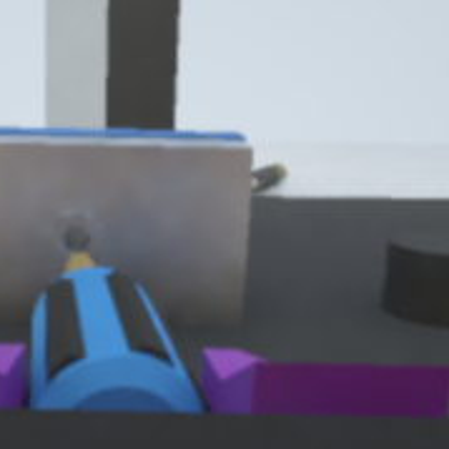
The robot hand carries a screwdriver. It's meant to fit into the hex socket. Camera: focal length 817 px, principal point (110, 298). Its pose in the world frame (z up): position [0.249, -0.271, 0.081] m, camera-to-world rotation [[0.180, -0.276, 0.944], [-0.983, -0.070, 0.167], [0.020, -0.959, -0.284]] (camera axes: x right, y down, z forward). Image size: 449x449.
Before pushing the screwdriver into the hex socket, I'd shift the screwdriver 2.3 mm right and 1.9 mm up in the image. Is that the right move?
No. That move goes the wrong way. Tilt the screwdriver's rear end 5° left and 2° down in the image, pivoting on its leading end. Shift the screwdriver 2.3 mm left and 1.9 mm up in the image. Then guide it straight in.
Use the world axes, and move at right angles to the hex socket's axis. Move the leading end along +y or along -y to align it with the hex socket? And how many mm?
+y, 2.3 mm
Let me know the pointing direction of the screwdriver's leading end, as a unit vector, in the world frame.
[0.96, 0.26, -0.04]
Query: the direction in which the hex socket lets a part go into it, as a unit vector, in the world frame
[0.99, 0.17, 0.00]
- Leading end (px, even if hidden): (80, 266)
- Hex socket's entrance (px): (76, 237)
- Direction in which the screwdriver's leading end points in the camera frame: [-0.08, -0.25, 0.97]
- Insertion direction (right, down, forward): [0.01, -0.28, 0.96]
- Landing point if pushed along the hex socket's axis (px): (84, 244)
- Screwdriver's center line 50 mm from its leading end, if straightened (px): (68, 326)
